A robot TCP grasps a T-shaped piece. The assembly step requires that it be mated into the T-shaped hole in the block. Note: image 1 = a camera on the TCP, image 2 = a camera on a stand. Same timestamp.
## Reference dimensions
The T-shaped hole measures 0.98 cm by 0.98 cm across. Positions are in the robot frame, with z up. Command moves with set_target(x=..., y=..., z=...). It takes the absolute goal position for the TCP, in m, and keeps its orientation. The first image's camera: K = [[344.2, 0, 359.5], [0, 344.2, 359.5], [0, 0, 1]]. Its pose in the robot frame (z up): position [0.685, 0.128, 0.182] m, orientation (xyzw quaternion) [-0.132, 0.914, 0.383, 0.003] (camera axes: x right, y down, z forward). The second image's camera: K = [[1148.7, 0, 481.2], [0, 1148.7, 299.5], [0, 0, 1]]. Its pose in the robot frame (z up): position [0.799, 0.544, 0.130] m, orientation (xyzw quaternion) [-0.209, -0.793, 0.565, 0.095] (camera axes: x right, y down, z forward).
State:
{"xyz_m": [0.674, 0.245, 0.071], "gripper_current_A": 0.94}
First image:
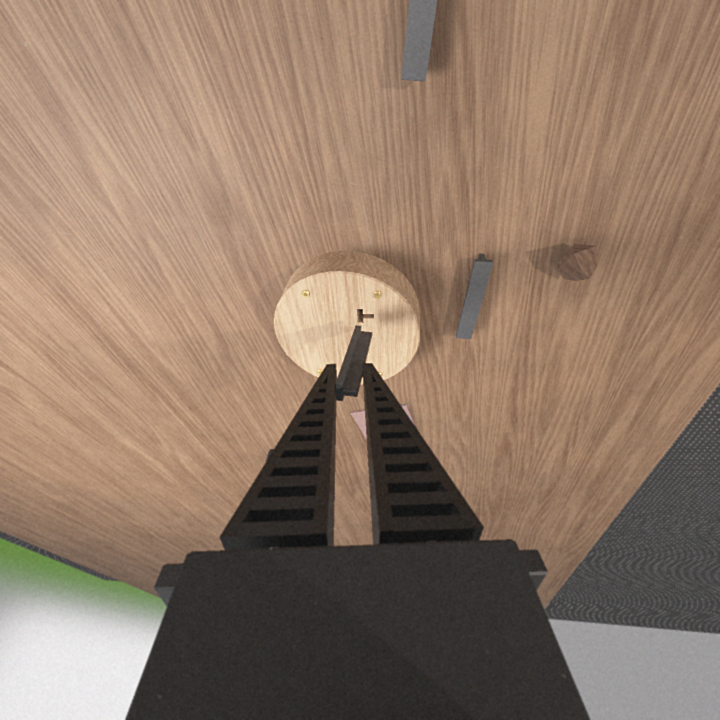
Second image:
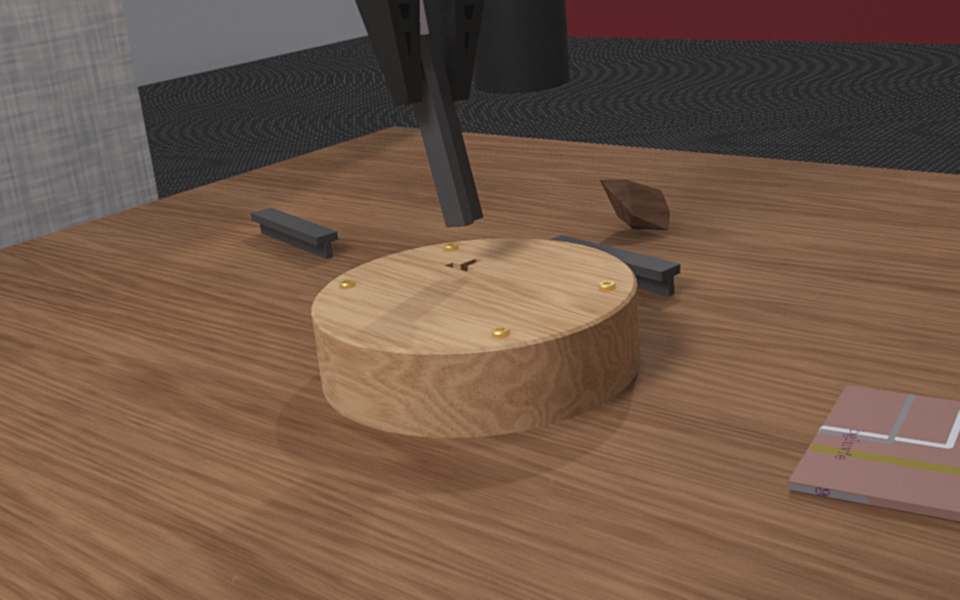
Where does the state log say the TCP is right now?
[0.674, 0.245, 0.071]
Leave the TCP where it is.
set_target(x=0.674, y=0.245, z=0.071)
